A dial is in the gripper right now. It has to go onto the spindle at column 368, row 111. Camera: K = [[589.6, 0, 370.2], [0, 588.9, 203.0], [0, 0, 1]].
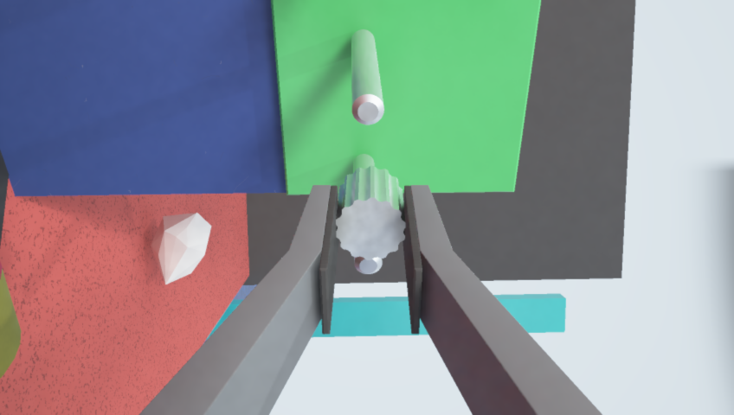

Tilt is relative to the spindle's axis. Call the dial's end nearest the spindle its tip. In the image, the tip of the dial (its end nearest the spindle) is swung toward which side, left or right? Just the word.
right
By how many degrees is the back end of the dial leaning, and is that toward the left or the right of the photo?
2°, toward the left.
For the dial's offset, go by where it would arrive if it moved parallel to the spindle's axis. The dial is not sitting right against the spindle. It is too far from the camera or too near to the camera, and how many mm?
Too far from the camera, by 21 mm.
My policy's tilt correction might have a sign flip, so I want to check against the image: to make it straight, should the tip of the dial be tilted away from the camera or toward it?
The tip should be tilted toward the camera.
